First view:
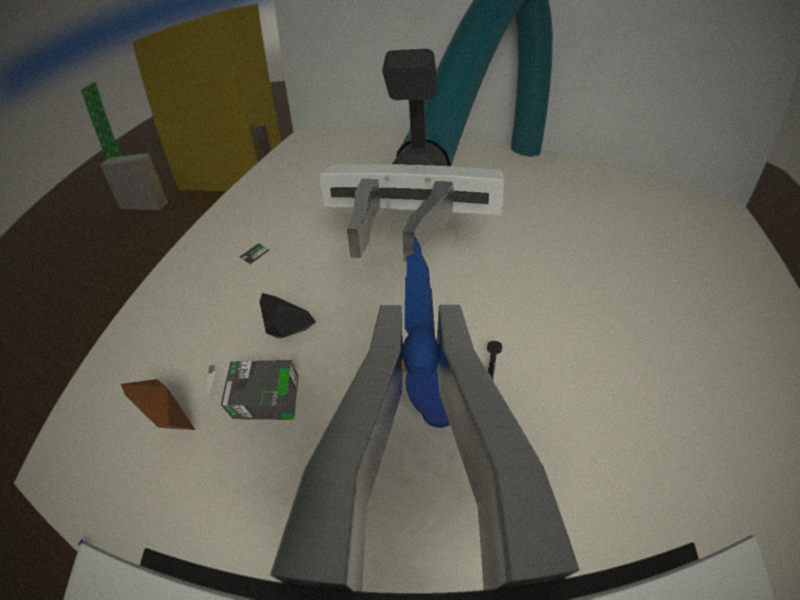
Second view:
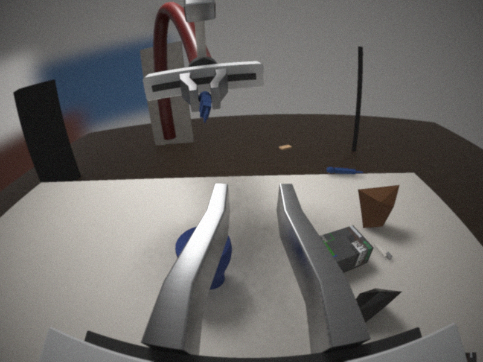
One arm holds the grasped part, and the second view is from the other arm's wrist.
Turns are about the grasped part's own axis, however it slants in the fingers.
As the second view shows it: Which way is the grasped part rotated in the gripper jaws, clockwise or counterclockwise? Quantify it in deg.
Clockwise, 22°

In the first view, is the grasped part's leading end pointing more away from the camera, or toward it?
Away

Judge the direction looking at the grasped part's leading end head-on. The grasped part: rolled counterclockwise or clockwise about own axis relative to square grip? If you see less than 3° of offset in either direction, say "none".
Clockwise
